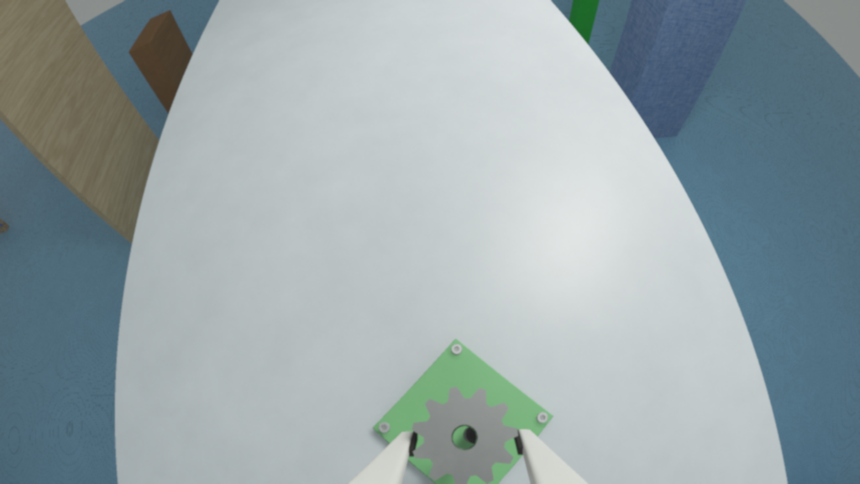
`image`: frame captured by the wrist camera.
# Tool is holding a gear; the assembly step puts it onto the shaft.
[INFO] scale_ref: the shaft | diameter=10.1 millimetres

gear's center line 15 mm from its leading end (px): (464, 437)
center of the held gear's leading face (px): (464, 437)
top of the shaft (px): (476, 434)
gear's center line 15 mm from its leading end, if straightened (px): (465, 437)

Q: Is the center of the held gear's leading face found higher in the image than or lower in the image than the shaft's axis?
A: lower

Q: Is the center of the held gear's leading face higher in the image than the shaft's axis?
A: no
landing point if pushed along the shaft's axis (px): (464, 437)
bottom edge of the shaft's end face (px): (476, 440)
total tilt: 2 degrees
